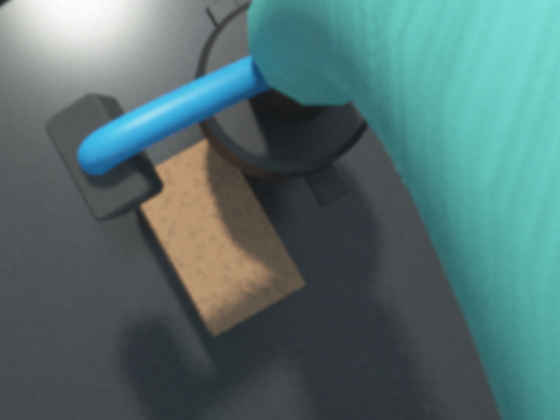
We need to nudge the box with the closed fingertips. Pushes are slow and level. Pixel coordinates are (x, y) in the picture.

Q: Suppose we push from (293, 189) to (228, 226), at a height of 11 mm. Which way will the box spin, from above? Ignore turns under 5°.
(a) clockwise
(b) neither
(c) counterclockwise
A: b
